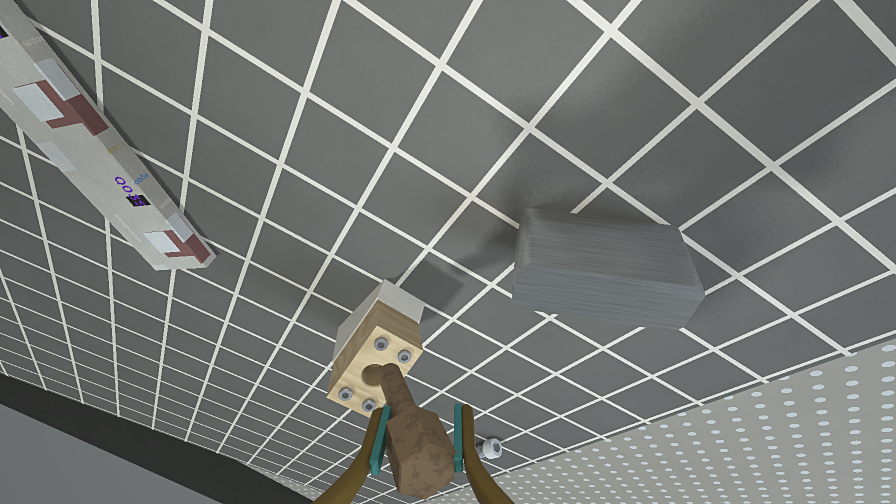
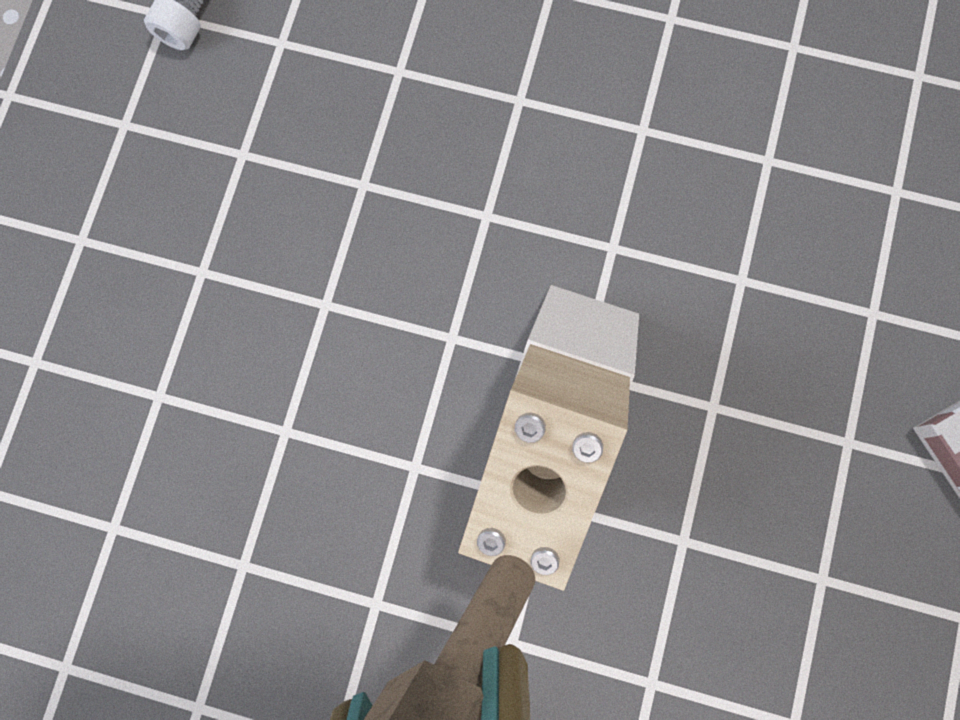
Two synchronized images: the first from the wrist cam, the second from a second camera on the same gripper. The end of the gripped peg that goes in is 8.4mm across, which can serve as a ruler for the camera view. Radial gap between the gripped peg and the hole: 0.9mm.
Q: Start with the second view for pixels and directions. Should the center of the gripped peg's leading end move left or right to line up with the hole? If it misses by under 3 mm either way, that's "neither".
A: neither

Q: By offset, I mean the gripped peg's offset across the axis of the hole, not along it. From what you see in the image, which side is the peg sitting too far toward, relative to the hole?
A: The left

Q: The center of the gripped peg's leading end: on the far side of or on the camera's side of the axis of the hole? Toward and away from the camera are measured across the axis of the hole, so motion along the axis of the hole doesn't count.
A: far side

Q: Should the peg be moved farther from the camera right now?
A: No

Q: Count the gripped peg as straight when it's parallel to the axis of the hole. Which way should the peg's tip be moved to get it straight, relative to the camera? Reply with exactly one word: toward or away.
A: away

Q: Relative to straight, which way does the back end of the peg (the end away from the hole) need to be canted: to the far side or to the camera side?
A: Camera side

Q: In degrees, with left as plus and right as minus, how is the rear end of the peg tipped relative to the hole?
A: +9°

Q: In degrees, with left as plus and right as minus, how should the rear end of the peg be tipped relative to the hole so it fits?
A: -9°
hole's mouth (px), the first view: (374, 375)
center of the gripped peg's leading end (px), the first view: (389, 373)
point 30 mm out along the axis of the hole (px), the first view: (372, 427)
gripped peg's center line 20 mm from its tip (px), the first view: (401, 406)
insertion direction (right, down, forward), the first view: [-0.16, -0.28, 0.95]
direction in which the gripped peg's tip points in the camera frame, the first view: [-0.34, -0.26, 0.90]
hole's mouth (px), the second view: (538, 491)
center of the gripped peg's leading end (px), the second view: (513, 574)
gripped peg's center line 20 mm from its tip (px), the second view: (471, 652)
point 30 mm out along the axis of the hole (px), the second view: (514, 587)
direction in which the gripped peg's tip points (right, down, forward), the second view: [0.36, -0.39, 0.85]
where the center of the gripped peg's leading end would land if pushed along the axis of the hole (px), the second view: (523, 536)
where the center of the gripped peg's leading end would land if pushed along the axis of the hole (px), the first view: (388, 355)
